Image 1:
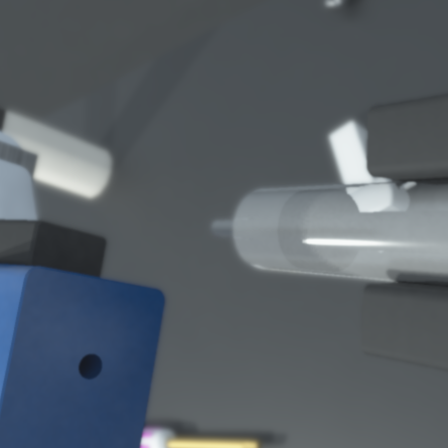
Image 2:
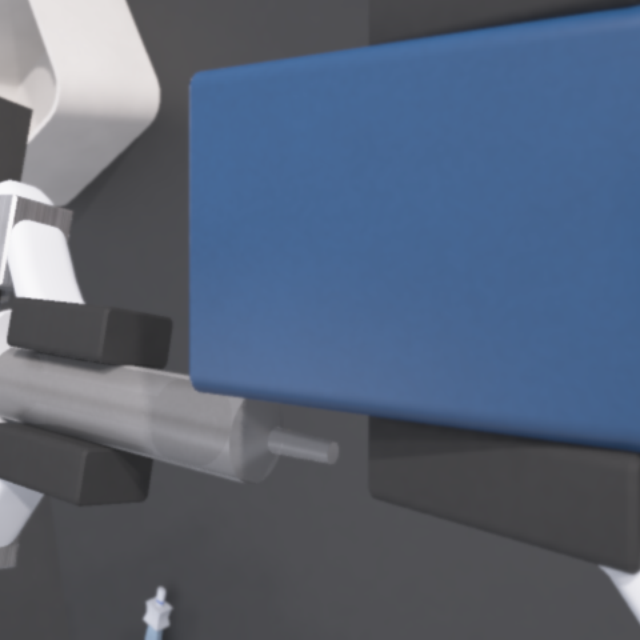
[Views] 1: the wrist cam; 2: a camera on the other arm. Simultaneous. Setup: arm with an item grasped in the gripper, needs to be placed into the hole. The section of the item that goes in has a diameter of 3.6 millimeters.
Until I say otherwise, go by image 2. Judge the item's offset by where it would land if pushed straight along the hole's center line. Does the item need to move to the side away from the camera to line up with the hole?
No
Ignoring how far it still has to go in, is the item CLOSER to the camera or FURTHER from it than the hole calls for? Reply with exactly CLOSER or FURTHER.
FURTHER
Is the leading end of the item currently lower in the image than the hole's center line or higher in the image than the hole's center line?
lower
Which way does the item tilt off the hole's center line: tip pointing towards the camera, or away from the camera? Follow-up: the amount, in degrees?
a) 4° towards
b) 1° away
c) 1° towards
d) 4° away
a
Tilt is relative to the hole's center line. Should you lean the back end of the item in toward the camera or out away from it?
toward
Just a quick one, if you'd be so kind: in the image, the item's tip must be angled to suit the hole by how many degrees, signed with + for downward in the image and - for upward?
-2°
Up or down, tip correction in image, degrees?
Up 2°
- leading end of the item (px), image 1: (217, 228)
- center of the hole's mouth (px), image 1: (90, 366)
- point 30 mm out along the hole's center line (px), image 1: (195, 405)
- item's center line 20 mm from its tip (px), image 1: (298, 229)
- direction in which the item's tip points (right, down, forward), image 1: [-0.62, -0.02, 0.79]
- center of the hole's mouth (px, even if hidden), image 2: (256, 254)
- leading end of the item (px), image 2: (333, 452)
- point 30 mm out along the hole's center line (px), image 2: (66, 252)
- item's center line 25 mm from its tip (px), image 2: (189, 421)
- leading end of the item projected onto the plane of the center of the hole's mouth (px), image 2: (334, 453)
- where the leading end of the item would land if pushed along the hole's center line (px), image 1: (216, 228)
